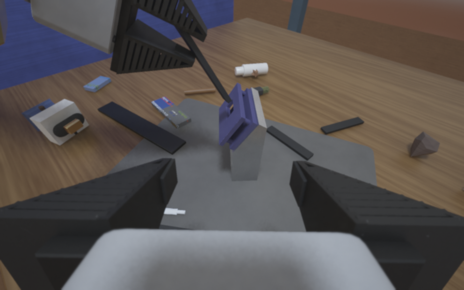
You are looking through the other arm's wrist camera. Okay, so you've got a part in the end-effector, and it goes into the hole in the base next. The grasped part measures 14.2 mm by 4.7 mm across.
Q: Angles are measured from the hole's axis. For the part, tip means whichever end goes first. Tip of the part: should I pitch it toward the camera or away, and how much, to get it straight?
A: Toward, 15.4°
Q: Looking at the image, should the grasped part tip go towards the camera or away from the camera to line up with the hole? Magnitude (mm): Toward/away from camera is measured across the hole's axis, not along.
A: Hard to tell from this view: somewhere between 9 mm away and 23 mm away. I'd look again from closer, or from another side.
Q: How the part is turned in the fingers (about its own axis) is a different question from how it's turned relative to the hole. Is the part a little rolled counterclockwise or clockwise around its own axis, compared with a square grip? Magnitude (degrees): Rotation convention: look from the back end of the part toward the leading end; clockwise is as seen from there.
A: Can't tell exactly from this view: somewhere between 17.0 degrees counterclockwise and 50.0 degrees counterclockwise. A closer look or another angle would help.
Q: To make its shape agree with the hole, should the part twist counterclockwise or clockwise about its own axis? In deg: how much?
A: Unclear from this view: somewhere between 31.0 degrees clockwise and 1.0 degrees counterclockwise. I'd look again from closer, or from another side.
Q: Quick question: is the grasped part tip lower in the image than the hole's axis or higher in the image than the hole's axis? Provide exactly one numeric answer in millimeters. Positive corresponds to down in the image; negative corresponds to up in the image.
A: -7
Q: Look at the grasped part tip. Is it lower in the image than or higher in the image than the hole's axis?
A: higher
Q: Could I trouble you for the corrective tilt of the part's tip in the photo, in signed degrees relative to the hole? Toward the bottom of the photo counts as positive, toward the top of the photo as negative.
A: -25.8°
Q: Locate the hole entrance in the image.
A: (229, 108)
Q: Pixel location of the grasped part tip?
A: (227, 99)
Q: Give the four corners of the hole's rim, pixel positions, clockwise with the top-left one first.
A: (232, 98), (232, 110), (226, 118), (226, 106)
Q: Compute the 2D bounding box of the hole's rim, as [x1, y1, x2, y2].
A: [226, 98, 232, 118]
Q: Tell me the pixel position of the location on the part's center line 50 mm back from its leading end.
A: (198, 55)
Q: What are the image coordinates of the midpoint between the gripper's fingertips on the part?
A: (199, 48)
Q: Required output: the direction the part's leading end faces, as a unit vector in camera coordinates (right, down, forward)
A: [0.46, 0.60, 0.65]
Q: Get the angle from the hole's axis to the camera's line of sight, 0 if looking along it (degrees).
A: 70.4 degrees
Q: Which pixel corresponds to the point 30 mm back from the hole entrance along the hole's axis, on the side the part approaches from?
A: (204, 96)
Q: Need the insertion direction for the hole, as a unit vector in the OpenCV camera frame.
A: [0.84, 0.34, 0.43]
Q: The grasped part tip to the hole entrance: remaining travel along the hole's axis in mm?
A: 10 mm
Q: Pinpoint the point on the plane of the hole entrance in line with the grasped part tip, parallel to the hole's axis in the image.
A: (236, 104)
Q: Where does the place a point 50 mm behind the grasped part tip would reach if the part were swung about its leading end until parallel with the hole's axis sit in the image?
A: (179, 75)
